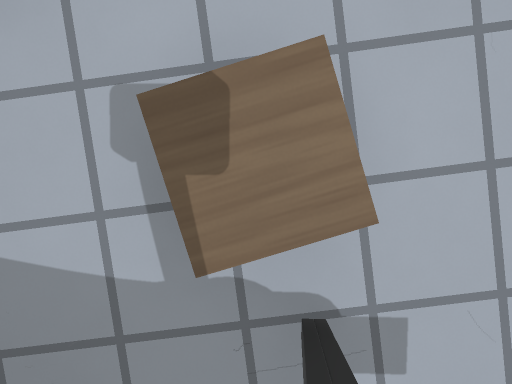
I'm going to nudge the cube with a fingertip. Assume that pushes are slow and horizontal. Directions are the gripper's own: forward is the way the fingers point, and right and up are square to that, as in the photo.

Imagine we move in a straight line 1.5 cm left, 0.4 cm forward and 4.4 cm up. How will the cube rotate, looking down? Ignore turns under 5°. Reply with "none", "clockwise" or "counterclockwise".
none

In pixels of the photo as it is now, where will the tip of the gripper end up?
(274, 207)

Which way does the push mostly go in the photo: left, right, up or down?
up

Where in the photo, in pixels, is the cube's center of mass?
(259, 159)

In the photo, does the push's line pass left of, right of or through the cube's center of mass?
Through it
